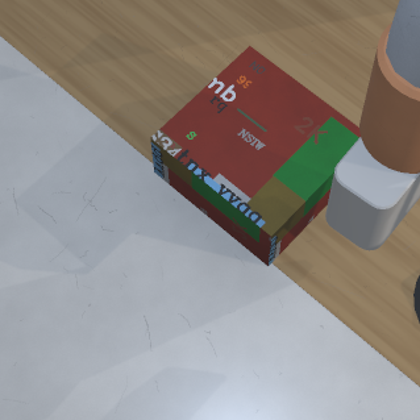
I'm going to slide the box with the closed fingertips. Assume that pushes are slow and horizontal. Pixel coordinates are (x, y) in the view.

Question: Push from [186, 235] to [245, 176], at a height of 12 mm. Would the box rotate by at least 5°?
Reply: No.
